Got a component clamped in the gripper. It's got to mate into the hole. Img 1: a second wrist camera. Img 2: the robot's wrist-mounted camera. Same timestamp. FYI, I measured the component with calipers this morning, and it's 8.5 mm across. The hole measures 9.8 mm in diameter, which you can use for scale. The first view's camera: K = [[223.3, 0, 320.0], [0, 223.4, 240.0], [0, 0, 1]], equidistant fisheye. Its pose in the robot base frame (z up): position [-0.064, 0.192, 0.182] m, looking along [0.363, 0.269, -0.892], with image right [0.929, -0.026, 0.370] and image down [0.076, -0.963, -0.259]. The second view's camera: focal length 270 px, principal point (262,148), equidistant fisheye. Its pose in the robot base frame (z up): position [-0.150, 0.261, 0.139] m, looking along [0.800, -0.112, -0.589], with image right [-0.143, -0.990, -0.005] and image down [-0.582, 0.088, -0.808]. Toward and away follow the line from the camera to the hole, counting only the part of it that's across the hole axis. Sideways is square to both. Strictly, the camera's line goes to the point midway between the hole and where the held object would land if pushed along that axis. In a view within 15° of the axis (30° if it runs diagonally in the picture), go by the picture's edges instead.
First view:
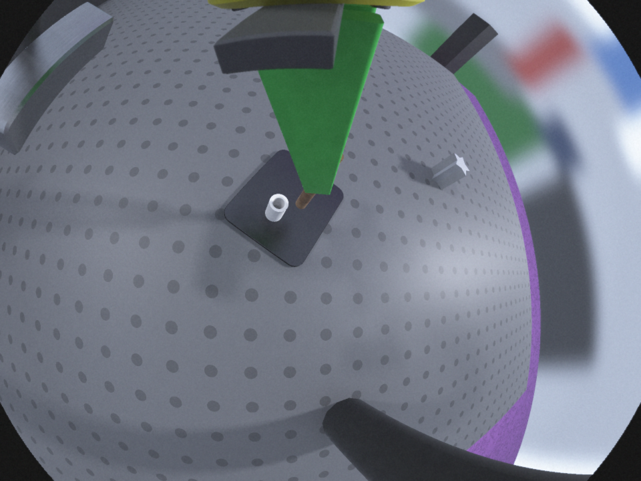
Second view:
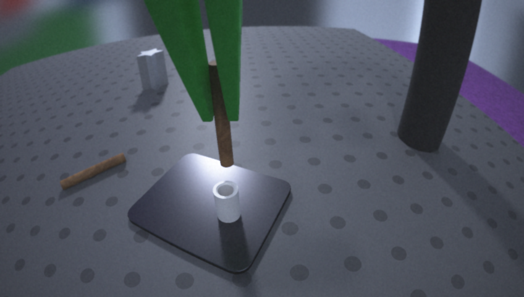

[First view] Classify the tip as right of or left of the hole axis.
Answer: Right
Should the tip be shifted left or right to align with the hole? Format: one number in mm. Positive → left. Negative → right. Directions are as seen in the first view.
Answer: 14.9
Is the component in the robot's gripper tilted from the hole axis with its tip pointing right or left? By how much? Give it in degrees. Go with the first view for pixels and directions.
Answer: 0°
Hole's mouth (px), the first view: (279,202)
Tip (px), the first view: (300,204)
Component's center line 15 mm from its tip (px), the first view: (306,195)
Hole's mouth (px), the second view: (225,189)
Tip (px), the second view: (227,163)
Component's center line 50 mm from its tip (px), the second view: (219,88)
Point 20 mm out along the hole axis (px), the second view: (222,163)
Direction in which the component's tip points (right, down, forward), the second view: [0.01, 0.80, 0.59]
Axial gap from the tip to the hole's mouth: 7.2 mm
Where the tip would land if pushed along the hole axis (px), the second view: (227,171)
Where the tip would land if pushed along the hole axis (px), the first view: (298,207)
